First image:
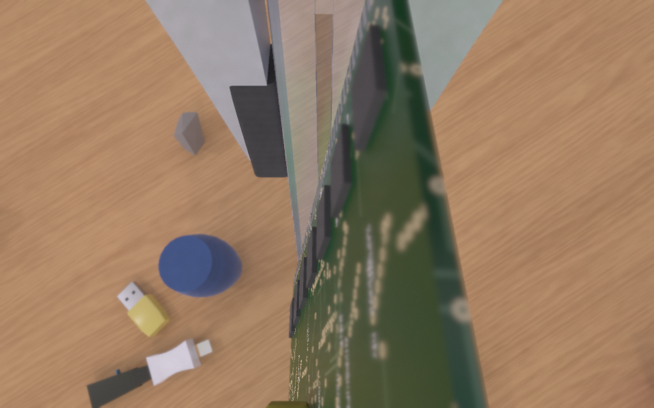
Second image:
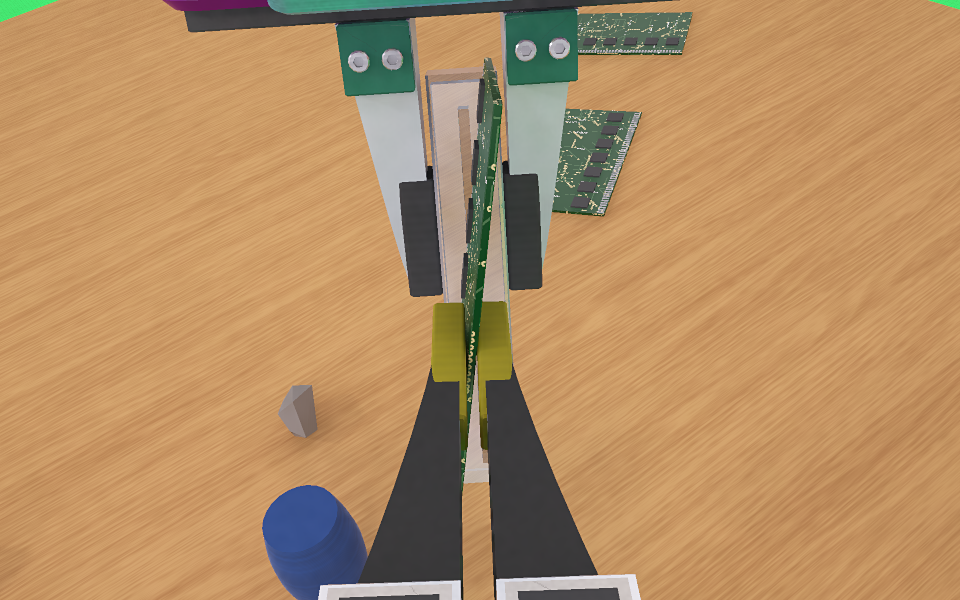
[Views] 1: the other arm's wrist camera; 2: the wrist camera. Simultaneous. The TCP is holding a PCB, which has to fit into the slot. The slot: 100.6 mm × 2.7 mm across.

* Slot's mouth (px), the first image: (324, 211)
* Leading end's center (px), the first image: (319, 194)
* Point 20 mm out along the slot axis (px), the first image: (324, 288)
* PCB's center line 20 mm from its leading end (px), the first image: (318, 286)
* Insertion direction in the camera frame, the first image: [0.00, -0.81, 0.58]
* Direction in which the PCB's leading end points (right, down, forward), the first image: [0.00, -0.85, 0.53]
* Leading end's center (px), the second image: (468, 255)
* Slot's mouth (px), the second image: (476, 299)
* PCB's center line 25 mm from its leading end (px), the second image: (470, 293)
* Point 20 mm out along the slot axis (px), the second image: (477, 326)
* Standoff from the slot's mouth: 4.9 mm
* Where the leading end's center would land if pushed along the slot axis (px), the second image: (468, 250)
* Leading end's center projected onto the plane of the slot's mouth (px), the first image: (319, 176)

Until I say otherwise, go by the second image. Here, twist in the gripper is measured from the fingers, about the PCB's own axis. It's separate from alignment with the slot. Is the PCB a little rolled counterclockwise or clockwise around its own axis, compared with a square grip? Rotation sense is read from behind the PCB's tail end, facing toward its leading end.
Clockwise

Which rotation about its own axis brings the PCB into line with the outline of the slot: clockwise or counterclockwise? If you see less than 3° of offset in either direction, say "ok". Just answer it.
Counterclockwise

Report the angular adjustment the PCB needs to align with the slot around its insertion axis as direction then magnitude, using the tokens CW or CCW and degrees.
CCW 9

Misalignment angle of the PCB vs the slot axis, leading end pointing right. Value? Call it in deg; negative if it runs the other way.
0

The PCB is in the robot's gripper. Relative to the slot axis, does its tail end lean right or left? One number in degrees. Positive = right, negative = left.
0

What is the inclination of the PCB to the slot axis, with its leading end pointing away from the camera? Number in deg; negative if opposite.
-4

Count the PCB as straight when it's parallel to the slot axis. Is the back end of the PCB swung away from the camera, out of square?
Yes

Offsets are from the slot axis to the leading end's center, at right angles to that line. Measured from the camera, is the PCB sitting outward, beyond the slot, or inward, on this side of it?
Inward

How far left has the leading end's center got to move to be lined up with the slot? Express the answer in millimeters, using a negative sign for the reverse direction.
-1.6

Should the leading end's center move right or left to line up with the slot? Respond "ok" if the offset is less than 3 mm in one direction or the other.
ok

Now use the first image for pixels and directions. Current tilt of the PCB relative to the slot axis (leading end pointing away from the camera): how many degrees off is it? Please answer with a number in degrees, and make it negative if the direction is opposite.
-4

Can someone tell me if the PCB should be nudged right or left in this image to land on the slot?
It should be nudged right.

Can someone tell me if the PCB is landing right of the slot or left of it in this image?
It's landing left of it.
